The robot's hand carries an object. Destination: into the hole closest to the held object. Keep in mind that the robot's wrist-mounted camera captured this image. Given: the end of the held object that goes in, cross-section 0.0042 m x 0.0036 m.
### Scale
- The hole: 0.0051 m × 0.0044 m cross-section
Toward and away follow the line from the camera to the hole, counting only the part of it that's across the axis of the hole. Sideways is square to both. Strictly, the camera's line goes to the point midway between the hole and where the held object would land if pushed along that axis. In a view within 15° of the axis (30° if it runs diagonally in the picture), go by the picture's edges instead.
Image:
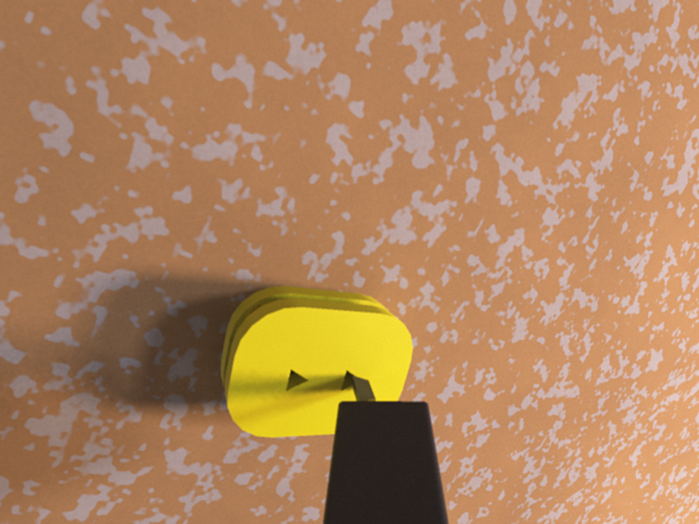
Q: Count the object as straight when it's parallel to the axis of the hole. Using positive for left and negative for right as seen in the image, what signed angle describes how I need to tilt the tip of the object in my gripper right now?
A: 11.2°
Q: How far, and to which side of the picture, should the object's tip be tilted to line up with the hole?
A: 11.2° to the left
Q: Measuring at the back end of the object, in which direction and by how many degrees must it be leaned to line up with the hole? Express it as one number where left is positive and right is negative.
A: -11.2°
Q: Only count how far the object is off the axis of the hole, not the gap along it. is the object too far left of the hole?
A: no
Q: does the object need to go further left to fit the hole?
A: yes
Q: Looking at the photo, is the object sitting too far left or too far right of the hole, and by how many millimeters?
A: Too far right, 1.3 mm
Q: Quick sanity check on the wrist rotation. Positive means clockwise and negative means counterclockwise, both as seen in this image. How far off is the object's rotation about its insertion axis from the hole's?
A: -19.3°
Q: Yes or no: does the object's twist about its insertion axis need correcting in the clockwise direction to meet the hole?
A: Yes
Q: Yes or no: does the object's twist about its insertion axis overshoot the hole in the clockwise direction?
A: No
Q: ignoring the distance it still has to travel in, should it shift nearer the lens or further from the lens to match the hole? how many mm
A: nearer the lens, 1.2 mm
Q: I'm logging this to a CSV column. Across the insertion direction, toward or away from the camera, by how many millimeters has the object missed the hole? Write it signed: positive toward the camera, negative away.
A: -1.2
